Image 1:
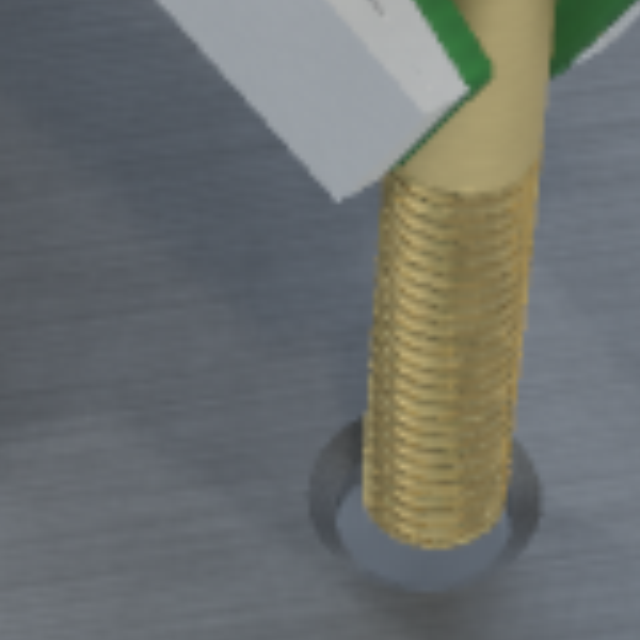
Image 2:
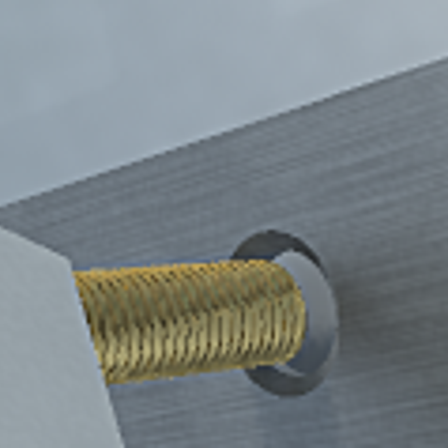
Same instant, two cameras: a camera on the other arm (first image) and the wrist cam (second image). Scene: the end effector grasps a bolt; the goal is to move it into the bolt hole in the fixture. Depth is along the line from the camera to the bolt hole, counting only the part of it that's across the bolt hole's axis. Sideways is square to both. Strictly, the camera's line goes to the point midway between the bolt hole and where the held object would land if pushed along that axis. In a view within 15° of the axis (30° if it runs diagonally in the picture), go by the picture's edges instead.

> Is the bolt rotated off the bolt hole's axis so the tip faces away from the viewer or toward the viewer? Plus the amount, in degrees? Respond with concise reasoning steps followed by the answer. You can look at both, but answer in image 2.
Tip at [271, 310]
20 mm back along its center line: [103, 326]
If it were straight, that would be at [106, 315]
The difference has a component of 4.2 px away from the viewer
At about 9.27 px/mm, that's 4.2 / 9.27 = 0.5 mm
Its tail end leans asin(0.5 / 20) = 1° that way, so its tip points toward the viewer
So: 1 degree toward
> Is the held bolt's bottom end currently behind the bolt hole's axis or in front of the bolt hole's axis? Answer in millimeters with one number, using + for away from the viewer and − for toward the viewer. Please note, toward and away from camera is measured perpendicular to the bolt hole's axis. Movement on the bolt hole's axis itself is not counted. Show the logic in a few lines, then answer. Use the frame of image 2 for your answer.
Image 2: tip at [271, 310], bolt hole at [278, 311]
Image 1: tip at [433, 494], bolt hole at [424, 496]
Let g be the gap along the axis, d the offset away from image 2's camera, and s the offset downward in image 2
s ≈ -0.1 mm
In image 2 it looks 0.6 mm out along the axis: 0.62 g + 0.78 d = 0.6
In image 1 it looks 0.5 mm across the axis (right is positive): 1.0 d - 0.09 s = 0.5
Solving: g = 0.4 mm, d = 0.5 mm
So: 0.5
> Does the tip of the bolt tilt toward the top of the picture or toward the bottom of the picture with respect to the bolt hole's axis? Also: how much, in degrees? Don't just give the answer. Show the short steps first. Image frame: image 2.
Tip at [271, 310]
20 mm back along its center line: [103, 326]
If it were straight, that would be at [106, 315]
The difference has a component of 11.3 px toward the bottom of the picture
At about 14.74 px/mm, that's 11.3 / 14.74 = 0.8 mm
Its tail end leans asin(0.8 / 20) = 2° that way, so its tip points toward the top of the picture
So: 2 degrees up
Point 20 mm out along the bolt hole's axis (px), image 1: [437, 264]
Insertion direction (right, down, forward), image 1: [0.00, 0.56, 0.83]
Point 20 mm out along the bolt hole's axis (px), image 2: [113, 316]
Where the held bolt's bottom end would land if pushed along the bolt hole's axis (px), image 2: [273, 310]
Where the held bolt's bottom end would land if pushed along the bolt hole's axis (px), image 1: [433, 498]
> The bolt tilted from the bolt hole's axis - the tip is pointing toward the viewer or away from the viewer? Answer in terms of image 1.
Toward
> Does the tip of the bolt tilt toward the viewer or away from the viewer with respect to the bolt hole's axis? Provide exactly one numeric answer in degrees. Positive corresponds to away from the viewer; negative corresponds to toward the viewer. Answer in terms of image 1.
-2
